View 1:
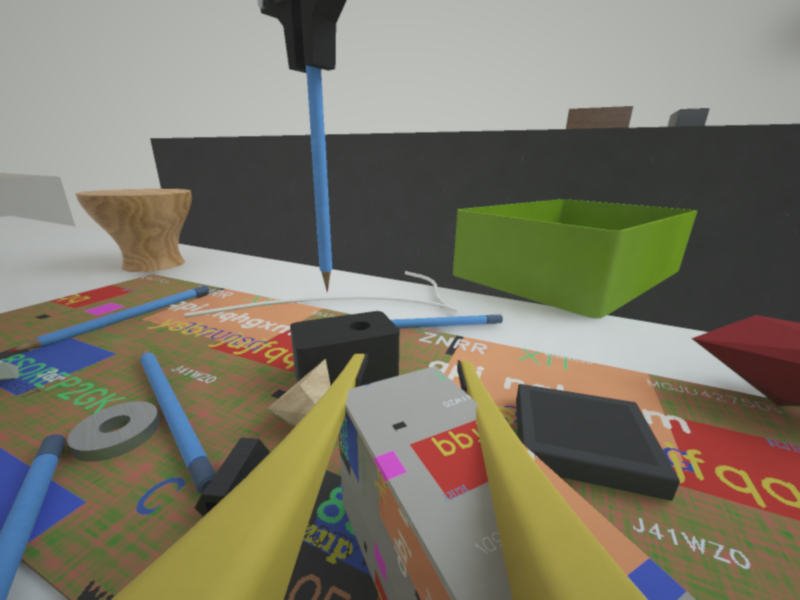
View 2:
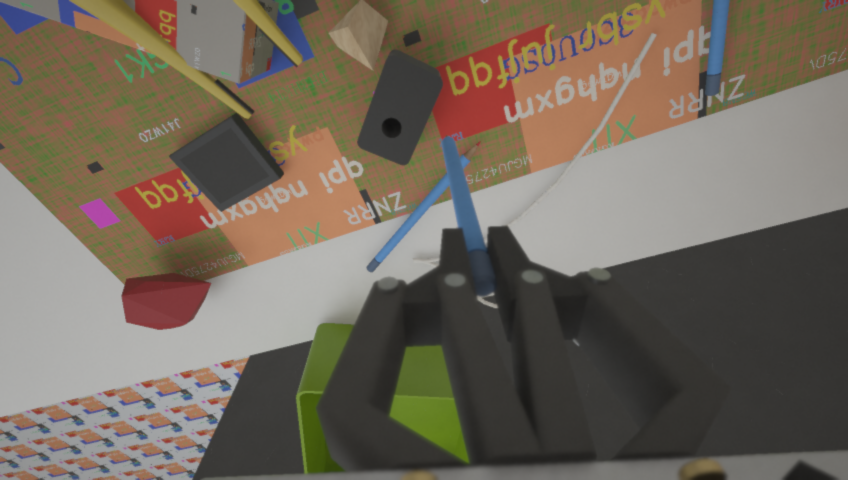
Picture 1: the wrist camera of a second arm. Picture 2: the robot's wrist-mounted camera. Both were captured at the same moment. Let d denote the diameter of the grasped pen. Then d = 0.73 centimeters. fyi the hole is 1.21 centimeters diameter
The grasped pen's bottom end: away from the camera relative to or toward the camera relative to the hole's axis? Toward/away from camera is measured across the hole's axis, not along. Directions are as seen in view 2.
Away

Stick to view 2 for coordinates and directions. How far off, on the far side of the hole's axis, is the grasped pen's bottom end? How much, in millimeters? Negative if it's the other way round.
2.0

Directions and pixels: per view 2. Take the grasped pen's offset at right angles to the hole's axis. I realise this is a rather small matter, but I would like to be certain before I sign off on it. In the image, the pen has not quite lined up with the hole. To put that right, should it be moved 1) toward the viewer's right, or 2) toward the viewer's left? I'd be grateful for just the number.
2

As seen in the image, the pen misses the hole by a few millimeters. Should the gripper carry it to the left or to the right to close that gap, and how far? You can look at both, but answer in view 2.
To the left, 31.5 mm

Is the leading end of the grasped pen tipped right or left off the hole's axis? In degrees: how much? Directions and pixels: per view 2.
0°
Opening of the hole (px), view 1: (360, 325)
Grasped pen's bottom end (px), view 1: (327, 292)
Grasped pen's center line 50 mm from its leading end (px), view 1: (322, 208)
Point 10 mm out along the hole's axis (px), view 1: (359, 309)
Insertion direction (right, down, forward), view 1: [-0.02, 0.93, 0.36]
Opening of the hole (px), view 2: (391, 128)
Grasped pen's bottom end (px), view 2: (446, 135)
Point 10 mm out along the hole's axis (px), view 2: (390, 132)
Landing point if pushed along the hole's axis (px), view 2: (444, 129)
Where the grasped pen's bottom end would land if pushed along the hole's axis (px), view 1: (328, 309)
